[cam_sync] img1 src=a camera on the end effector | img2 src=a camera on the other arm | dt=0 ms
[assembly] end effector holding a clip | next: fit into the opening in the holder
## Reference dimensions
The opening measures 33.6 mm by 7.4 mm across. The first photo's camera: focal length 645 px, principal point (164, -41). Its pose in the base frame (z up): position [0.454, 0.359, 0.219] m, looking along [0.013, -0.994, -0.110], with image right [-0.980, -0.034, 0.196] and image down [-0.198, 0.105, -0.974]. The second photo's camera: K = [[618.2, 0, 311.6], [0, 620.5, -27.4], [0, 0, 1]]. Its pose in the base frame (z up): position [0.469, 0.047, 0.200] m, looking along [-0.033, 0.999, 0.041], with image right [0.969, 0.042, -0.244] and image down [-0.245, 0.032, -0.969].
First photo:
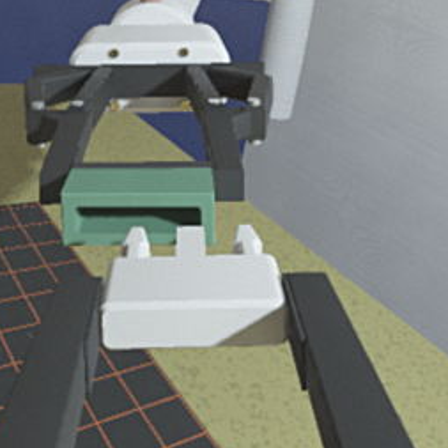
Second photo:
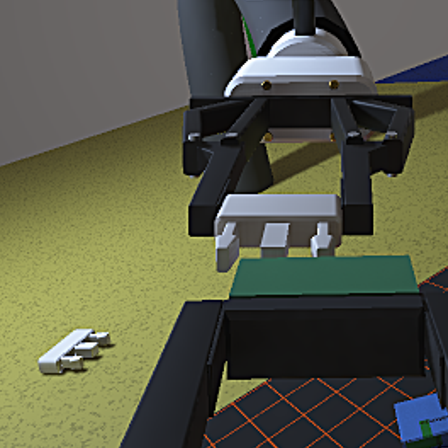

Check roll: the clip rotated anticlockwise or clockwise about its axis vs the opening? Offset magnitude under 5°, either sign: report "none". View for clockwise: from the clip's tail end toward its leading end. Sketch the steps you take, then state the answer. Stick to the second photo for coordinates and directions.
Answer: Across its leading end, its midline runs from (216, 260) to (329, 260)
Matched to the opening, that would run from (216, 261) to (329, 259)
So it's rolled about 1° anticlockwise
Final answer: none
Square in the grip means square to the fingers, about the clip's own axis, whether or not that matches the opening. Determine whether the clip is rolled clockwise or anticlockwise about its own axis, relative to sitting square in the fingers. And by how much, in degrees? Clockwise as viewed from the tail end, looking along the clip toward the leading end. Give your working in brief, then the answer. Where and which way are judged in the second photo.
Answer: Across its leading end, its midline runs from (216, 260) to (329, 260)
Square in the fingers, that would run from (216, 260) to (329, 260)
So it's rolled about 0°
Final answer: 0°
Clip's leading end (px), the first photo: (190, 238)
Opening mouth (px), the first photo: (137, 220)
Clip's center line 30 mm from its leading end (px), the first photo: (193, 313)
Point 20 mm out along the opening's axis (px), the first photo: (132, 259)
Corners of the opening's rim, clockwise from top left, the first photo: (73, 206), (201, 206), (201, 233), (74, 233)
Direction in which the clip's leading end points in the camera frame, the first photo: [0.02, -0.06, 1.00]
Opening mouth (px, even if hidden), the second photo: (325, 285)
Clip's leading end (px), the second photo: (272, 260)
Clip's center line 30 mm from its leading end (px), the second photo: (281, 213)
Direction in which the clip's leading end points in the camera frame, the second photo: [-0.03, 0.01, -1.00]
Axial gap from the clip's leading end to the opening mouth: 11.6 mm
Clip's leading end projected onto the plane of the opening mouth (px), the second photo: (268, 283)
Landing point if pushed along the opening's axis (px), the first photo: (189, 217)
